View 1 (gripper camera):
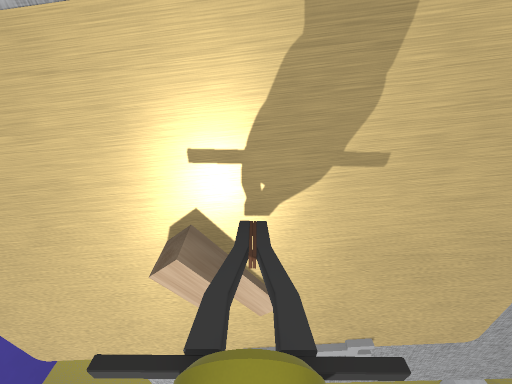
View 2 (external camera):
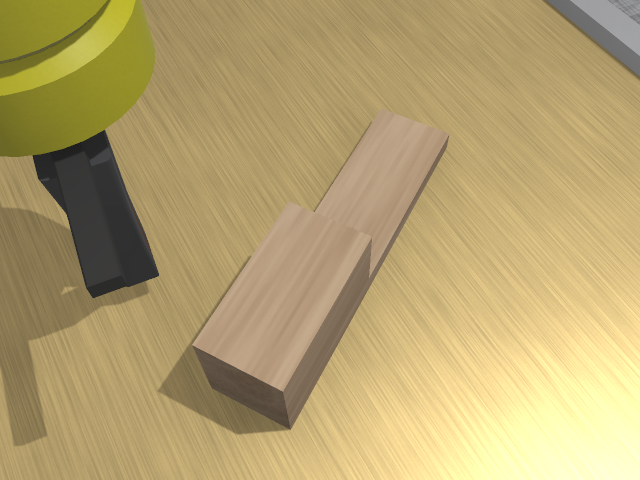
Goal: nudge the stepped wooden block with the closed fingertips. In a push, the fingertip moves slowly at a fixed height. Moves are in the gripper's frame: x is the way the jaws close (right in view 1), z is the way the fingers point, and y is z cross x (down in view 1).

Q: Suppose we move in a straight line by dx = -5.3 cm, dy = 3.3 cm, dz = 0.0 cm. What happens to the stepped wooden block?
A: It slides, and turns counterclockwise by about 20° (seen from above).

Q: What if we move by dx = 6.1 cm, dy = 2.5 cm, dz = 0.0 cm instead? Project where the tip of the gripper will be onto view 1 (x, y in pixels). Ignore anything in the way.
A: [321, 249]
